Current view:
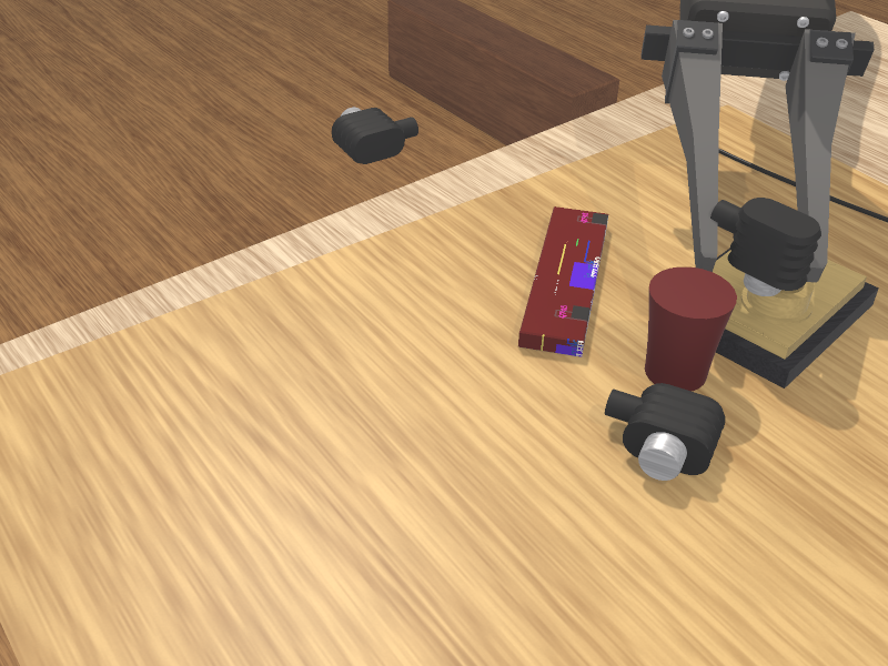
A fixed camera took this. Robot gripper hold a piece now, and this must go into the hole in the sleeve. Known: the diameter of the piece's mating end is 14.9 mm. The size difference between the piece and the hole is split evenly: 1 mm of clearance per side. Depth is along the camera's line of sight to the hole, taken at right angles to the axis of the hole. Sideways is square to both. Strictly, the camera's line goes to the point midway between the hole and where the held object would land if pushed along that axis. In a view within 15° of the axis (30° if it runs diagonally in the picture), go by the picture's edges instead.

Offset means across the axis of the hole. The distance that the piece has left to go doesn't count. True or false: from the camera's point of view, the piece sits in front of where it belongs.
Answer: True
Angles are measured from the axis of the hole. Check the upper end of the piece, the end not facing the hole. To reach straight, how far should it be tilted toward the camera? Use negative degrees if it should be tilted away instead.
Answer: -3°
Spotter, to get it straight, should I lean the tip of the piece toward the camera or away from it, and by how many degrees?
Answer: Toward the camera, 3°
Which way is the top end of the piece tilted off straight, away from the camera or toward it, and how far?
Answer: Toward the camera, 3 degrees
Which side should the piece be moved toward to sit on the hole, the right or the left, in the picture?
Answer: right
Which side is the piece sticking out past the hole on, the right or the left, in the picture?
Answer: left
